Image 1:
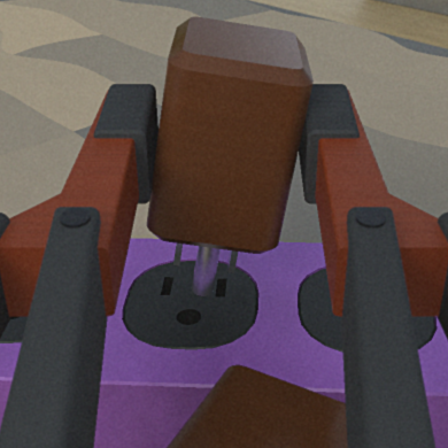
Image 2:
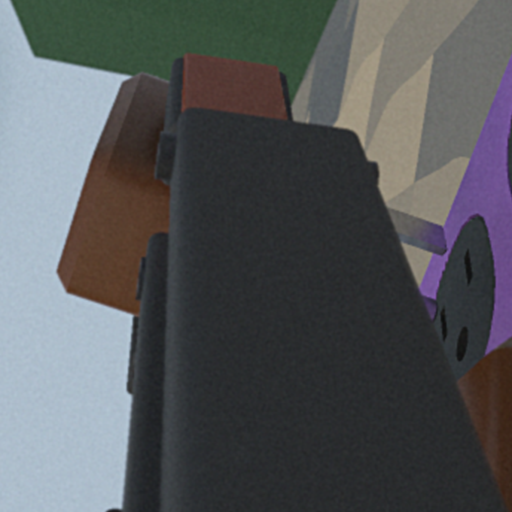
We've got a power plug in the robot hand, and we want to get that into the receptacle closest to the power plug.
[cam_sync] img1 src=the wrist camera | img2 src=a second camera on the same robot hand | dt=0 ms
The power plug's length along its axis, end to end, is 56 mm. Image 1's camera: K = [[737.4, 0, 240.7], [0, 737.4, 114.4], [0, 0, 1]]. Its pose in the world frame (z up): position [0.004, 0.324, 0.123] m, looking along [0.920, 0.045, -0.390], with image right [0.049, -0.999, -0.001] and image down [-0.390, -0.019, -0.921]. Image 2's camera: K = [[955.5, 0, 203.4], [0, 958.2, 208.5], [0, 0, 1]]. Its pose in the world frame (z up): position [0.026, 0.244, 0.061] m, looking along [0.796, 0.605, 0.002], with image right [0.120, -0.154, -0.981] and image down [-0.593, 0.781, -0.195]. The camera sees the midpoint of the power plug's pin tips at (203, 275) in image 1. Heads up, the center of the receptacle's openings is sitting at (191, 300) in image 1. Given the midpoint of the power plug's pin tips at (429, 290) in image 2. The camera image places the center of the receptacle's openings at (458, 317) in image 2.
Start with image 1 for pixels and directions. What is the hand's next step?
Swing the power plug's rear end 9° left, pivoting on its leading end. Twist it 3° clockwise, as seen from its rear end. Shift the power plug 2.7 mm left and 1.8 mm towards the camera. Then push it straight in.
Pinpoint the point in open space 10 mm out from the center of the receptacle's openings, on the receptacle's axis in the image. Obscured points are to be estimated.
(190, 263)
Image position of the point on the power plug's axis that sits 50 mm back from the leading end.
(237, 71)
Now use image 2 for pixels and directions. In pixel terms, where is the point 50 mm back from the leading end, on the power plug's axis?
(129, 188)
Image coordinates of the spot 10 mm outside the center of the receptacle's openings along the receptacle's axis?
(396, 305)
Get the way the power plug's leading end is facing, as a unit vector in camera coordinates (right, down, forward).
[0.94, 0.32, 0.09]
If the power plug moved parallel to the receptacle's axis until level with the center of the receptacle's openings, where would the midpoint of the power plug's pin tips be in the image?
(462, 297)
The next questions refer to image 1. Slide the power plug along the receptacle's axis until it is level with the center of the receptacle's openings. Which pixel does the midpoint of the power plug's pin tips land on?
(203, 294)
